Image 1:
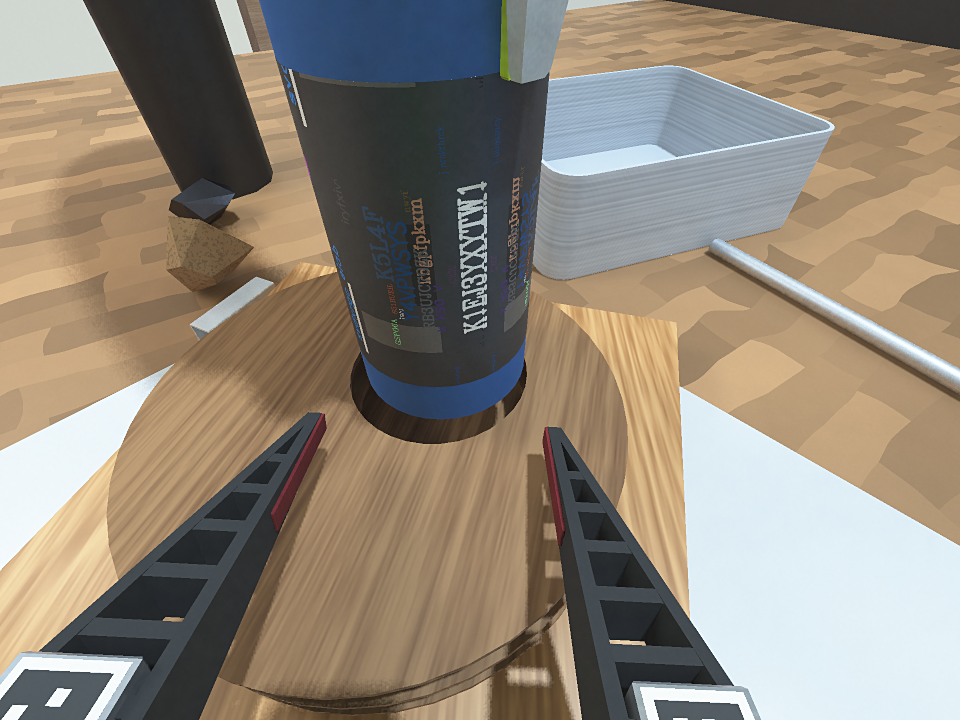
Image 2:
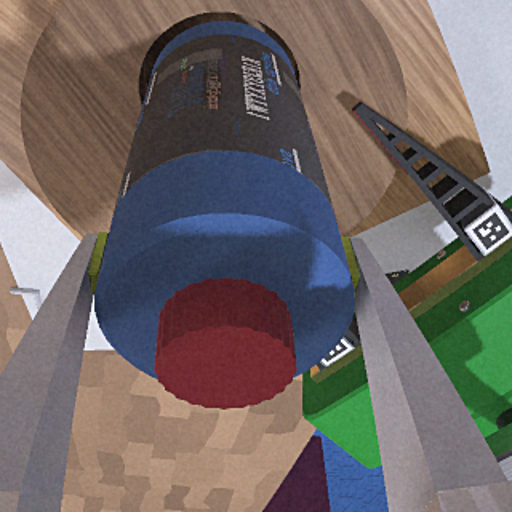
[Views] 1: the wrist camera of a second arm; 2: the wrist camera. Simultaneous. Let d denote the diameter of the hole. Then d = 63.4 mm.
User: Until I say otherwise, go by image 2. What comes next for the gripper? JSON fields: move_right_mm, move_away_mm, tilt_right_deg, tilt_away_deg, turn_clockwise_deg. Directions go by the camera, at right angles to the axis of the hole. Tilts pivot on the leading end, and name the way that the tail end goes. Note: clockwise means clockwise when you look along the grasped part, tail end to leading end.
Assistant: {"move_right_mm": -1.3, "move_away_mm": 2.5, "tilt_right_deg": 0, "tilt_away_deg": 0, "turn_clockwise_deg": 0}

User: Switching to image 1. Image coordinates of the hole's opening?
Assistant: (439, 369)

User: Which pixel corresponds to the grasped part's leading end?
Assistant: (446, 359)

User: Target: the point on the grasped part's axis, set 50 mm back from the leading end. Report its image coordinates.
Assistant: (434, 233)

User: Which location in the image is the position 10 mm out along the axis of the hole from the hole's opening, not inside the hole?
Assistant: (436, 349)

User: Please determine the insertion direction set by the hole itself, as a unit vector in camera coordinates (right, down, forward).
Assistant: [0.01, 0.69, 0.72]

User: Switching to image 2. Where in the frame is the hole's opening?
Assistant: (219, 89)

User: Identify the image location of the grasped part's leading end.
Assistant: (222, 87)

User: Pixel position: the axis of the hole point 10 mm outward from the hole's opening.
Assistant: (219, 100)

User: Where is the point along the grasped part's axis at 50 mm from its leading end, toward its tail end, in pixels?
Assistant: (223, 155)

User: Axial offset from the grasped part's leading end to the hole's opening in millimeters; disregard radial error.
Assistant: 4 mm

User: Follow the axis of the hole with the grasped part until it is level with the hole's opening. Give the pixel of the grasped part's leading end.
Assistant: (222, 83)

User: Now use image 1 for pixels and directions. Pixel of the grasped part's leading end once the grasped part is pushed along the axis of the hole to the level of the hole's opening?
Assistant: (446, 367)
